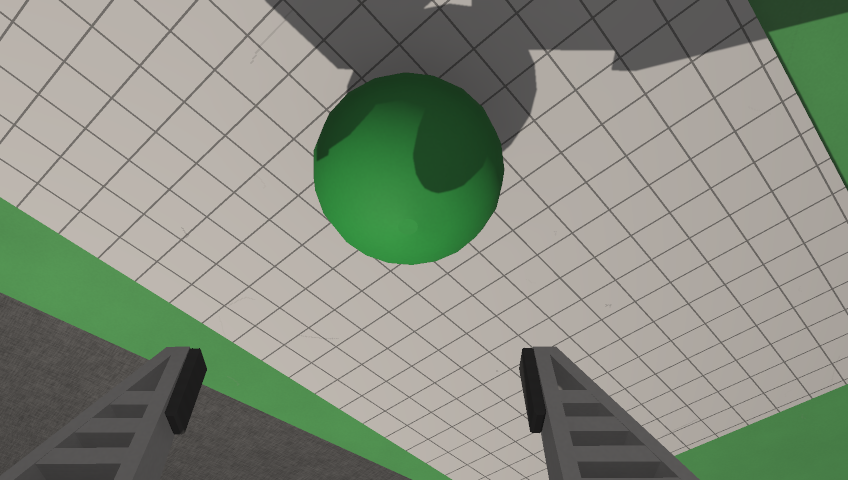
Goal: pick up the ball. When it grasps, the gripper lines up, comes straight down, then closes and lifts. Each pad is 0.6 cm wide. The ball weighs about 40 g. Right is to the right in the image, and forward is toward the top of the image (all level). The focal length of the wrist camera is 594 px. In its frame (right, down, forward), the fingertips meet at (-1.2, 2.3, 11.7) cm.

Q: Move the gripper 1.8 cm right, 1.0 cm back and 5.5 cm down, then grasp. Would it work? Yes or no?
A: No
